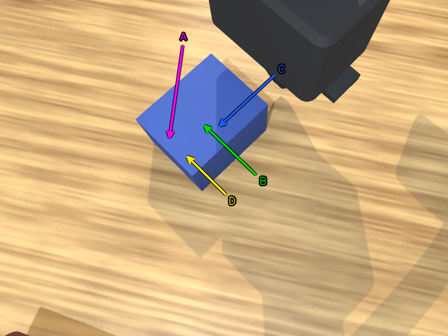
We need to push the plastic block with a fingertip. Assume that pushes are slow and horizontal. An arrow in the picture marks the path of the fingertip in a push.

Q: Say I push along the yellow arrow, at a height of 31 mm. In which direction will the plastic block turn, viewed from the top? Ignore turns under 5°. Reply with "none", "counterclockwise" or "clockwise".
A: clockwise
